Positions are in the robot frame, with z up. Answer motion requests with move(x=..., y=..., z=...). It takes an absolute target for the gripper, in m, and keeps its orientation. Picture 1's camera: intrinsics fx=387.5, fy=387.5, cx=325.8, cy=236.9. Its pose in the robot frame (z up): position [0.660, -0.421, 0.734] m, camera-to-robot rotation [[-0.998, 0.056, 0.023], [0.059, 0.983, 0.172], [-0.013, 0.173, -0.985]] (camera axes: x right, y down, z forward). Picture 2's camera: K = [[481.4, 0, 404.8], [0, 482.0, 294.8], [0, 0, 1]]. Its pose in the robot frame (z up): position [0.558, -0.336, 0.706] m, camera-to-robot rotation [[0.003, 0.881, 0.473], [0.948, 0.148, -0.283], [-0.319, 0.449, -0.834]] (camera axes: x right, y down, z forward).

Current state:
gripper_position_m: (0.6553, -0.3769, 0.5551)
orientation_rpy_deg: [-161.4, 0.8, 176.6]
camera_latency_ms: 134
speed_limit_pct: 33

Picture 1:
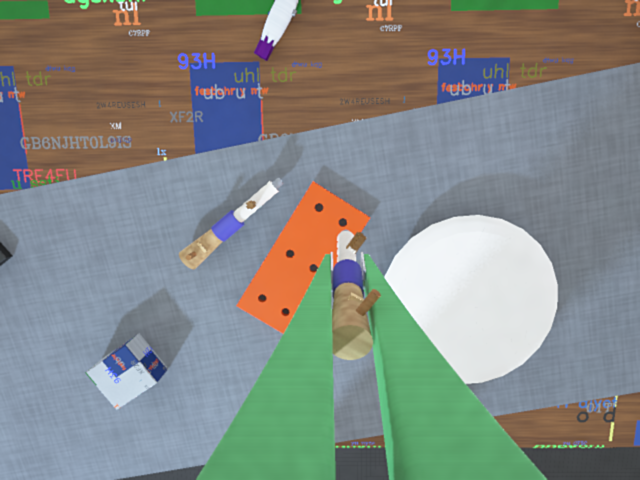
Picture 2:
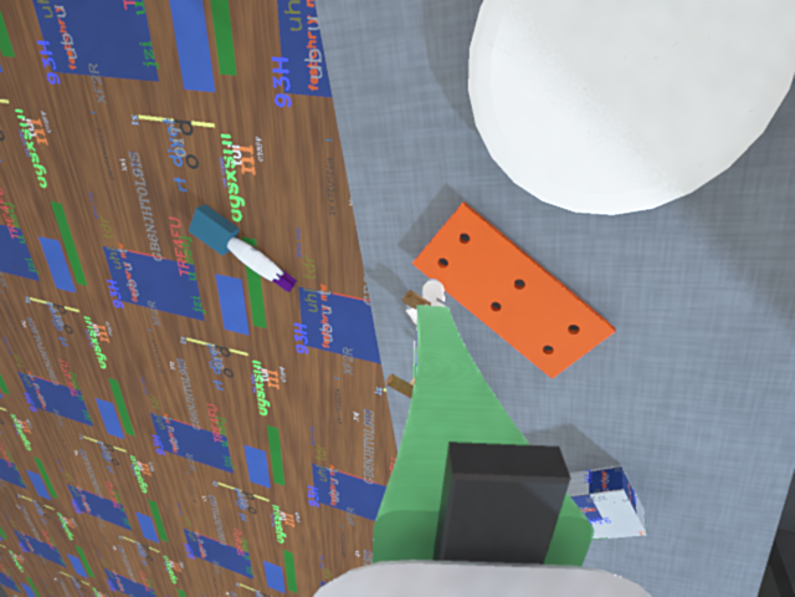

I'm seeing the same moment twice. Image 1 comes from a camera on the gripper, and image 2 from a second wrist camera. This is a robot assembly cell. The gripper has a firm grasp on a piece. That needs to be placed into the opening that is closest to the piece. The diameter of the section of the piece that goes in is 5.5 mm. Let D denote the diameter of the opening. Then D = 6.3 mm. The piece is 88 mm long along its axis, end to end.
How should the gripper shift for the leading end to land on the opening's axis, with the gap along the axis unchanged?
move(x=0.6553, y=-0.3753, z=0.5551)
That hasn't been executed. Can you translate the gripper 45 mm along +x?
move(x=0.7003, y=-0.3769, z=0.5551)
